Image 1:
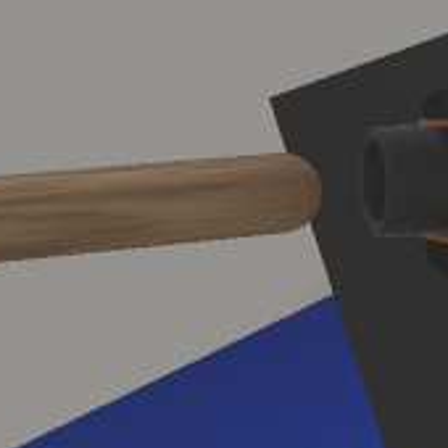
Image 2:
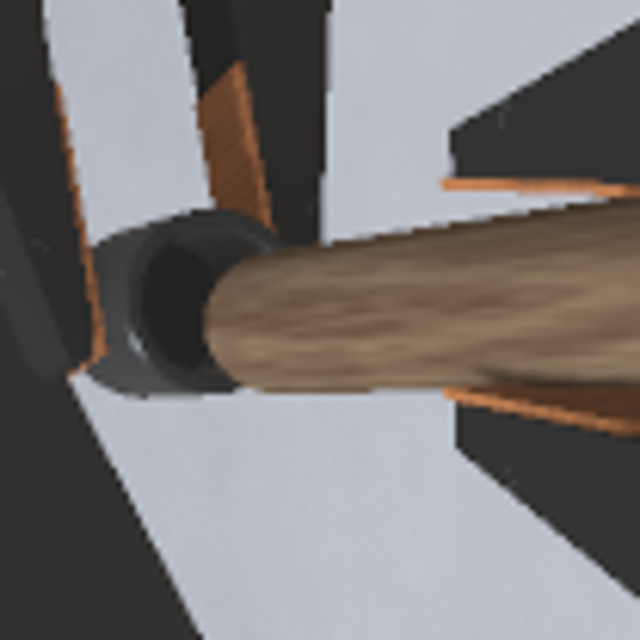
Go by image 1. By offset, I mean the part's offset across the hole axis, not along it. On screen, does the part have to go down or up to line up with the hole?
Up
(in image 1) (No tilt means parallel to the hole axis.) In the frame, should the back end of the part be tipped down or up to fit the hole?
up
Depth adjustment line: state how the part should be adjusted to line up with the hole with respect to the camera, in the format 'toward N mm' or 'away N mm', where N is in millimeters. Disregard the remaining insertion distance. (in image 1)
toward 2.4 mm
